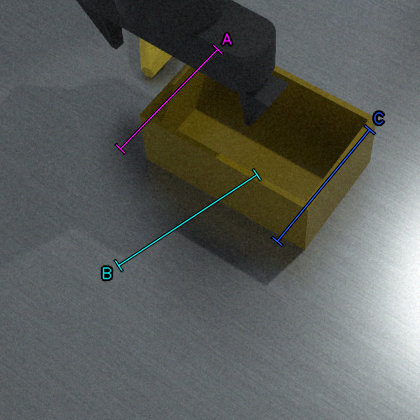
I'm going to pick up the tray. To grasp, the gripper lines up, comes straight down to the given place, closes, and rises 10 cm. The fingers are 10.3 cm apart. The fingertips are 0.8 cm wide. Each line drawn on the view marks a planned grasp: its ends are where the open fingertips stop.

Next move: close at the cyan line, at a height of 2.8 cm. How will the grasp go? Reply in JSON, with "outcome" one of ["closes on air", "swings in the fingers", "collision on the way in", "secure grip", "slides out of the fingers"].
{"outcome": "secure grip"}
